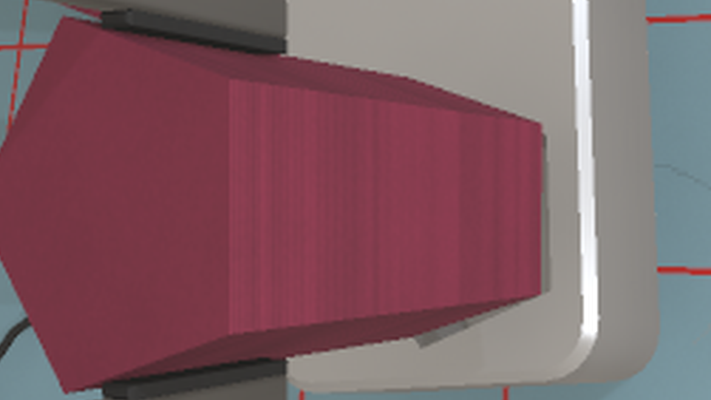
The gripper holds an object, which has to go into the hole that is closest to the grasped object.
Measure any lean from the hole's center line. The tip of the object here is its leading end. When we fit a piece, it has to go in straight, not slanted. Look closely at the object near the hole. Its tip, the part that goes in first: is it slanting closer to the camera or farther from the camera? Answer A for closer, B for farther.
A
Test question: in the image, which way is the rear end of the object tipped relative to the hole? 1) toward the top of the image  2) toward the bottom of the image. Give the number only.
2
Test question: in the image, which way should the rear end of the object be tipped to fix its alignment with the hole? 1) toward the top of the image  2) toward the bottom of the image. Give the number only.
1
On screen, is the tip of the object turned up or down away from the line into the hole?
up
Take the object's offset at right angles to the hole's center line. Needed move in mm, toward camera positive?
-5 mm
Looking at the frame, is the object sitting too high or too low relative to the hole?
Too high
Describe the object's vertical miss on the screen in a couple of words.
Too far up
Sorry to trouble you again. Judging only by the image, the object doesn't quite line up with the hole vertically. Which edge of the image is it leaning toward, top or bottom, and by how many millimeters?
Top, 2 mm
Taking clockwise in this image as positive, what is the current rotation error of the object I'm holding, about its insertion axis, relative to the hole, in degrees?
+7°
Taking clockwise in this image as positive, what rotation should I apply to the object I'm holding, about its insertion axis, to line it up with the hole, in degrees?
-7°
